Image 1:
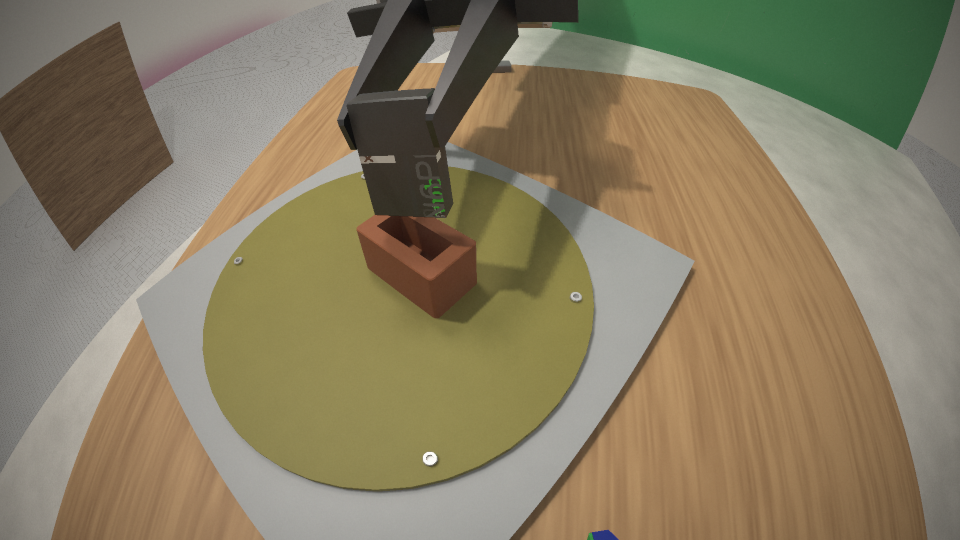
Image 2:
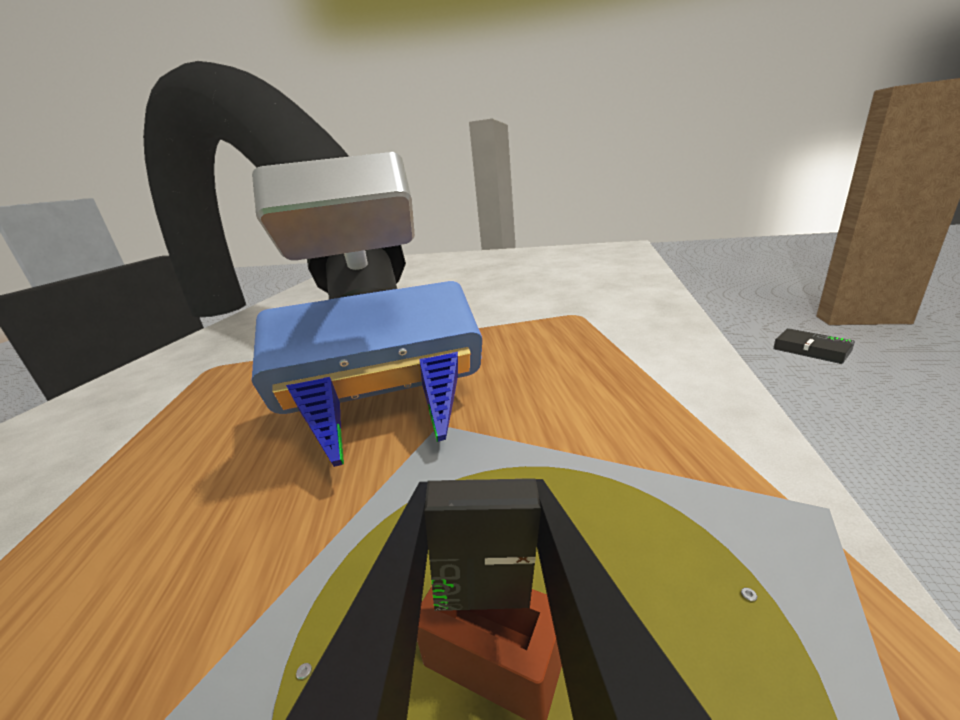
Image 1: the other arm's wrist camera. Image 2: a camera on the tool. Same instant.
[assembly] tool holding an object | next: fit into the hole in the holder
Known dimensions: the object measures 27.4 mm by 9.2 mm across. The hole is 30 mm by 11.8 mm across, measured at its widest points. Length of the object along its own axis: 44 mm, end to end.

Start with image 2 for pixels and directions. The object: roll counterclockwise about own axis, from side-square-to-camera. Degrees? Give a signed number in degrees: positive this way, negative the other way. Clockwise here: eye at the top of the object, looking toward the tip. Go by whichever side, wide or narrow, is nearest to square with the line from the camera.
2

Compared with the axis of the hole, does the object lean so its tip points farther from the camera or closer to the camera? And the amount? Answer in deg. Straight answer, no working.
6 degrees farther

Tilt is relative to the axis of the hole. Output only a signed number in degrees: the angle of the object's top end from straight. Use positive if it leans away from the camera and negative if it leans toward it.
-6

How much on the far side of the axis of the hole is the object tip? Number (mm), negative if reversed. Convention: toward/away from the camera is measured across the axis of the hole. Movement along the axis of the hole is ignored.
-1.5

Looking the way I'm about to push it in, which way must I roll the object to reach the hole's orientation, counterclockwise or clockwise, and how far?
Clockwise, 28°.
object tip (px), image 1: (413, 210)
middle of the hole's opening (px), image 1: (413, 234)
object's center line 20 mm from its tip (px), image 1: (403, 161)
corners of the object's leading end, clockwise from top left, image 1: (385, 203), (451, 205), (445, 218), (377, 215)
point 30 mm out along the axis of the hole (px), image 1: (402, 167)
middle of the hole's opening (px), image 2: (488, 611)
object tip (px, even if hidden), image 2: (481, 594)
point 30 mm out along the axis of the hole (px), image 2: (478, 543)
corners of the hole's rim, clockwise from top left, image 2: (455, 578), (540, 612), (527, 650), (437, 610)
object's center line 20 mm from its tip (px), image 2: (482, 552)
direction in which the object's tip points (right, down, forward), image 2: [0.00, 0.87, 0.50]
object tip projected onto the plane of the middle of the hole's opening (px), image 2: (485, 616)
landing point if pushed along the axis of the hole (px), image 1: (417, 231)

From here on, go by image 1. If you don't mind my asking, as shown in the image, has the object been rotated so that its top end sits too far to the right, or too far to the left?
Its top end sits 3° too far to the left.

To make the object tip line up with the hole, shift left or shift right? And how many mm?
1.6 mm left

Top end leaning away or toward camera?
away
